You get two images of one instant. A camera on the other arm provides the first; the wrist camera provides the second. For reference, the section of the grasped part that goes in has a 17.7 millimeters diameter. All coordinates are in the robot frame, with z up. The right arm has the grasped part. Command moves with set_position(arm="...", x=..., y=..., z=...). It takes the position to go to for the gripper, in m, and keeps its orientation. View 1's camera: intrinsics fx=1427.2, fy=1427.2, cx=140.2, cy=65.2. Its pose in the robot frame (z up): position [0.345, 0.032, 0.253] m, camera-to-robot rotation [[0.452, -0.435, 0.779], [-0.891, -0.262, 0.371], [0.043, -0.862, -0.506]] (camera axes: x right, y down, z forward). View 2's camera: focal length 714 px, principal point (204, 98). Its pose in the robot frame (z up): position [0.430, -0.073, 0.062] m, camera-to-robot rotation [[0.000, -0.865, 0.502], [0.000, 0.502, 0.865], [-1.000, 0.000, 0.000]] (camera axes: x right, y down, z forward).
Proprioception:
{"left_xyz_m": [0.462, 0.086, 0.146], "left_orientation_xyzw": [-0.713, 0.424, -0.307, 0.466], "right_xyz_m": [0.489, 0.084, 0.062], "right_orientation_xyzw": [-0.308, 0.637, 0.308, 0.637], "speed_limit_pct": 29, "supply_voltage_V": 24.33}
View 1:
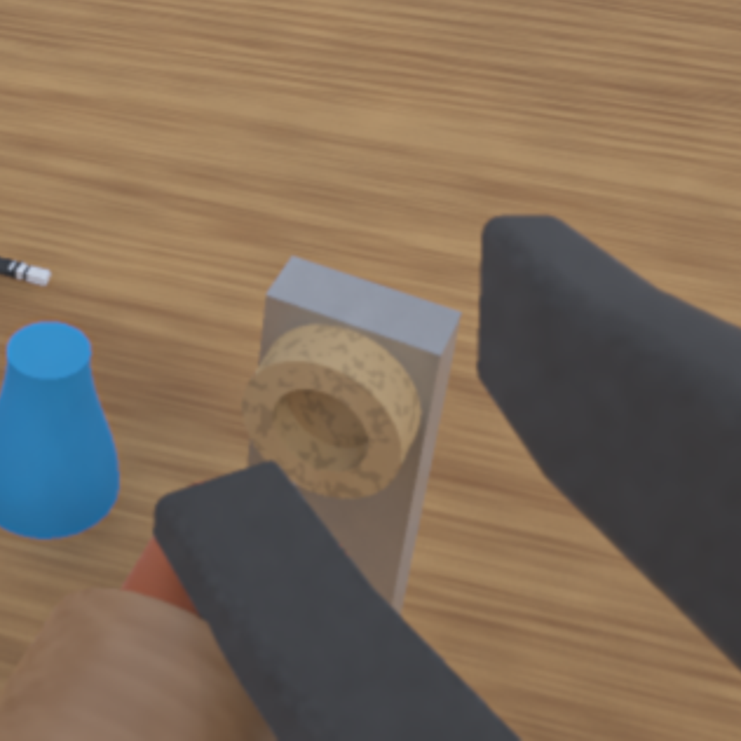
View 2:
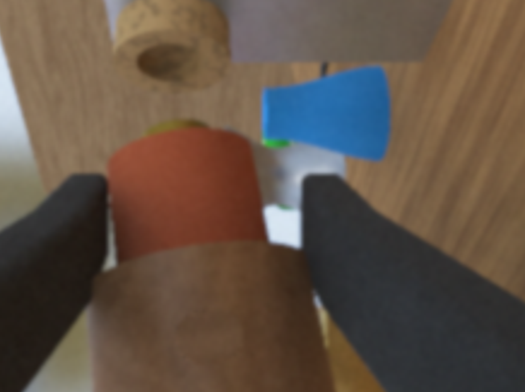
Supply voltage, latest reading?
24.33 V
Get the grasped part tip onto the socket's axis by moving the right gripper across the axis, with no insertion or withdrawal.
set_position(arm="right", x=0.489, y=0.086, z=0.064)
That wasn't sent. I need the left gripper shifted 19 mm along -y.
set_position(arm="left", x=0.462, y=0.067, z=0.146)
